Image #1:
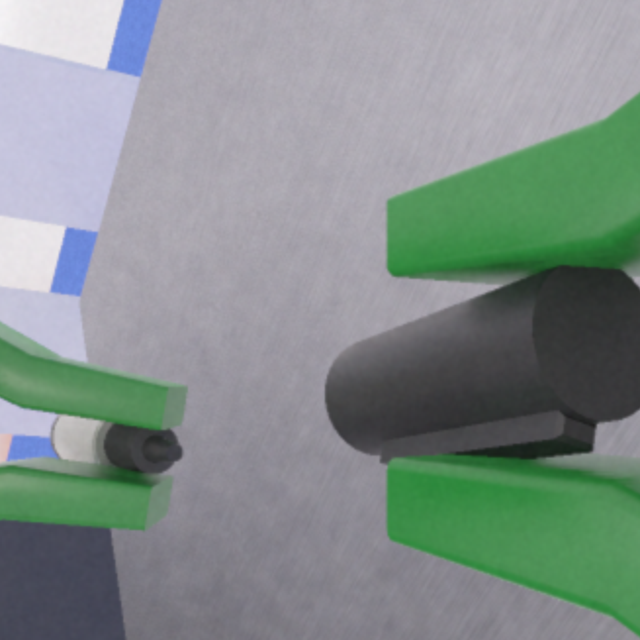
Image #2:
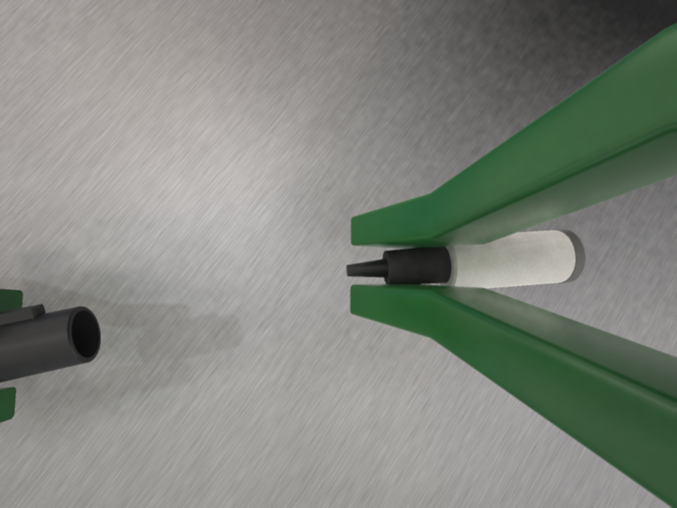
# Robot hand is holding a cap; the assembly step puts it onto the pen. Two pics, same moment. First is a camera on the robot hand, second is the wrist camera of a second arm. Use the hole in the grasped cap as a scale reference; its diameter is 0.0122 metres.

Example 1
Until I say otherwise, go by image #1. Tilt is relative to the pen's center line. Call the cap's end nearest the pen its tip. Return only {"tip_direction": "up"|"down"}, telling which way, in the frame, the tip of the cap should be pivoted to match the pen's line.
{"tip_direction": "up"}

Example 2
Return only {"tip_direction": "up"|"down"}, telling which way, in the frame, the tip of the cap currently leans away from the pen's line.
{"tip_direction": "down"}

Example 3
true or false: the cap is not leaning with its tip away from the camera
false

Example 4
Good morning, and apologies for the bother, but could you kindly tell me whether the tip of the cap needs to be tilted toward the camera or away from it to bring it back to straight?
Toward

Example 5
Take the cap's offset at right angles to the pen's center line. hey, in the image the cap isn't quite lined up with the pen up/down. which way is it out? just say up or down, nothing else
up

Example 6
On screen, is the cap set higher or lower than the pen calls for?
higher
